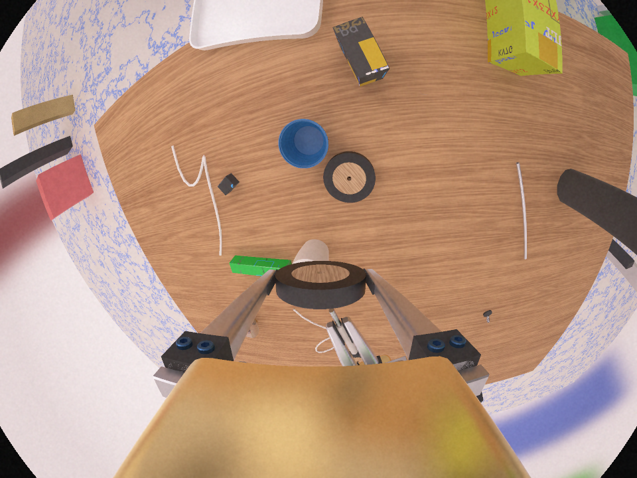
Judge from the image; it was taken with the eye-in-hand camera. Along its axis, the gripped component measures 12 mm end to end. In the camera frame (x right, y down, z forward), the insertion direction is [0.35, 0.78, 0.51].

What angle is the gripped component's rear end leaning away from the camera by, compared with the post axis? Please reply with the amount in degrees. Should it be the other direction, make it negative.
17.5

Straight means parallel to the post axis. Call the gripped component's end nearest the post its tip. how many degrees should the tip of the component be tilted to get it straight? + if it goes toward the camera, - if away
-17.5°

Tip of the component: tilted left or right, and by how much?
Left by 25.3°

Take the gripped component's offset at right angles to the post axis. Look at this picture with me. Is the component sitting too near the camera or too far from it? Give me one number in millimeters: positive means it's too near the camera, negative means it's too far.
-2.1 mm

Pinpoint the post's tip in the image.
[331, 310]

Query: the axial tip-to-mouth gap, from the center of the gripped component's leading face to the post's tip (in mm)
20.8

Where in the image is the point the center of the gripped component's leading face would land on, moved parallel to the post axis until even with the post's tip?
[330, 308]

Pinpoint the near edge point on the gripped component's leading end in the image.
[338, 308]

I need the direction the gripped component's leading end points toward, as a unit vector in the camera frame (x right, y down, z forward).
[0.01, 0.99, 0.17]

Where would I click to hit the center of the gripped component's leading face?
[320, 289]
